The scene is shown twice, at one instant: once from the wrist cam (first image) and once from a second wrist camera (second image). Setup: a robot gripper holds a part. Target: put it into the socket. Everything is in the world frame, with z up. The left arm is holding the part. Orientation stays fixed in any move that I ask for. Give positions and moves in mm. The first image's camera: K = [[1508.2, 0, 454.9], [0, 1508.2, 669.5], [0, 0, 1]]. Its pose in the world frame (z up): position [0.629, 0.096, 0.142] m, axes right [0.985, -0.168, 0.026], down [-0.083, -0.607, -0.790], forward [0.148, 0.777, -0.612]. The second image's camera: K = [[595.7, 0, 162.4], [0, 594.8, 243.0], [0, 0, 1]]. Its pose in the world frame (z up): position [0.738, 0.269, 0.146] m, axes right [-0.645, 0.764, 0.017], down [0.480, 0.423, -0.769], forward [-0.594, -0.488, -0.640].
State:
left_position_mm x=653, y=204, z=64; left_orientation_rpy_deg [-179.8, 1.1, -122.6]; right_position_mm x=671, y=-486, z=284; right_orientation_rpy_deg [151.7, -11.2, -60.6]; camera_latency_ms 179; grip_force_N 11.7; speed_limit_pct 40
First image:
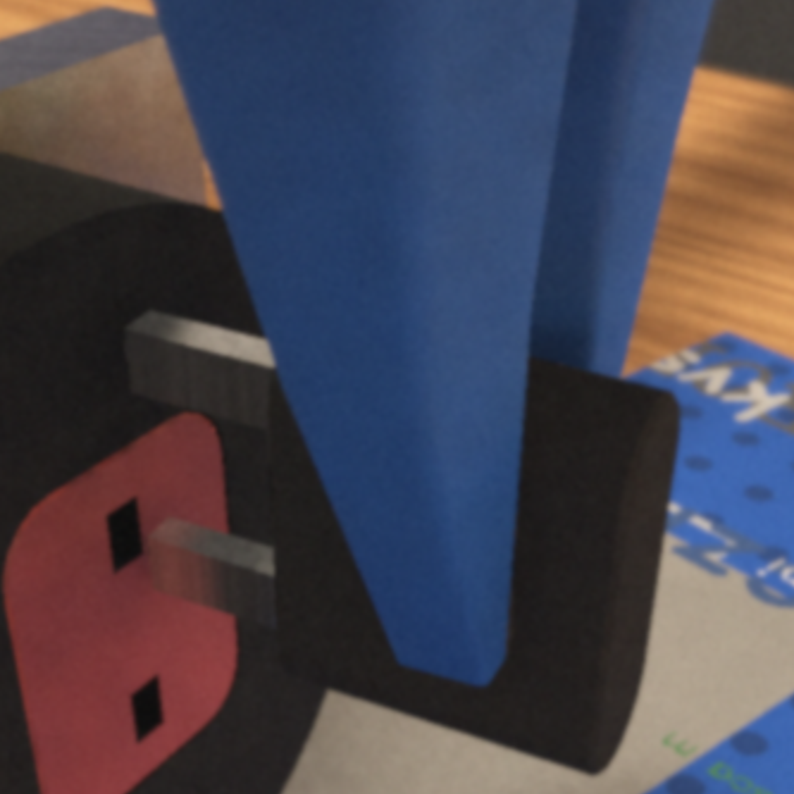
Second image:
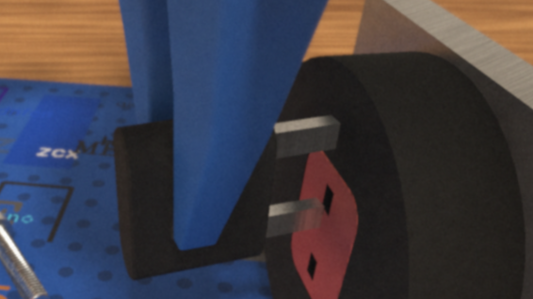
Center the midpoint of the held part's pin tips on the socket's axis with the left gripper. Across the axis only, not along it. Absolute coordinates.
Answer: x=652, y=203, z=44
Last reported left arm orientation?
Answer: [-179.8, 1.1, -122.6]
